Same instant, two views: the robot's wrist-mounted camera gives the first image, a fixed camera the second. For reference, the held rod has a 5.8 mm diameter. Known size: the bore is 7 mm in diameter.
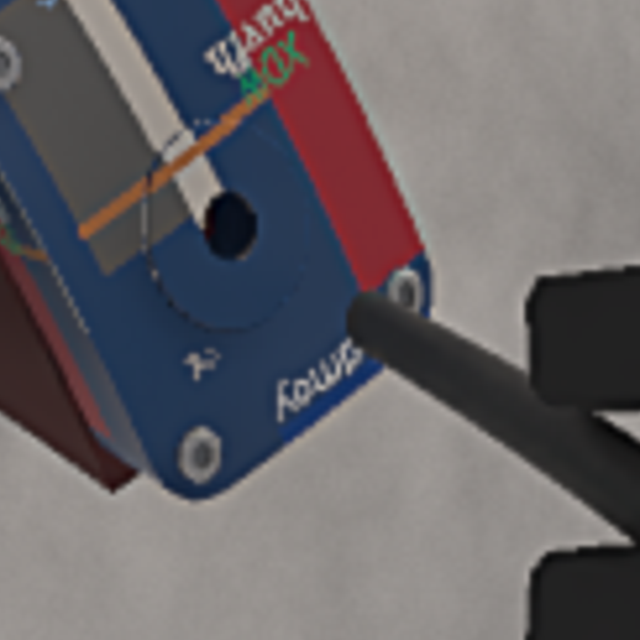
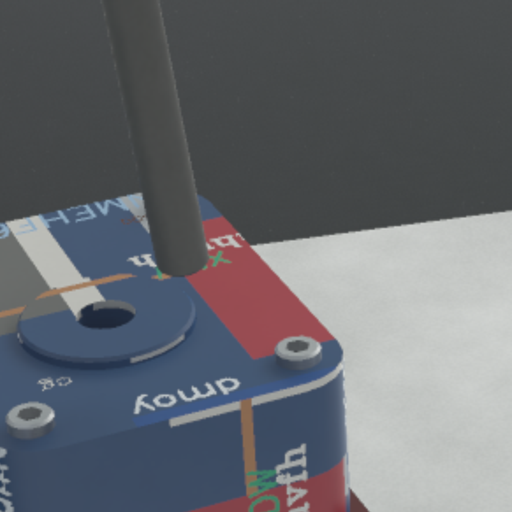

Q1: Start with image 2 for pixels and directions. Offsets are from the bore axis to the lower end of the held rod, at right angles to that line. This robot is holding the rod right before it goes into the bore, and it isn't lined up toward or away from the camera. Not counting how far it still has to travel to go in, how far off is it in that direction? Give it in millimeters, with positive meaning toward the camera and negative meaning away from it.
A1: +10 mm
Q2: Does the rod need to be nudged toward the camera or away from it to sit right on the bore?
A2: Away from it
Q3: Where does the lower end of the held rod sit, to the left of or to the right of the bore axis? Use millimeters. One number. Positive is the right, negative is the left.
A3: 9
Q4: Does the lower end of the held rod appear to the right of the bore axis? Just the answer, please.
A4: Yes
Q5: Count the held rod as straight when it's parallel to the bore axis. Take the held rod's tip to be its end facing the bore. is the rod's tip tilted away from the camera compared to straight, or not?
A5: yes
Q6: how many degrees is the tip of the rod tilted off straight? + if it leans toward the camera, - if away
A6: -3.6°
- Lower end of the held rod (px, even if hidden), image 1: (367, 320)
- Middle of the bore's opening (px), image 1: (230, 226)
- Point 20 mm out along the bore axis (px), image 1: (316, 239)
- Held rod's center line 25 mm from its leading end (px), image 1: (480, 386)
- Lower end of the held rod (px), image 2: (183, 265)
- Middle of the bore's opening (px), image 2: (106, 314)
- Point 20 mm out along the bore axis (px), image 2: (90, 158)
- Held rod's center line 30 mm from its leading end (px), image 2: (134, 20)
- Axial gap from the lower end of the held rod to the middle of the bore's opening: 11 mm
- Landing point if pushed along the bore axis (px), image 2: (190, 350)
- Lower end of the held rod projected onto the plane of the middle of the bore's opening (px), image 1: (319, 307)
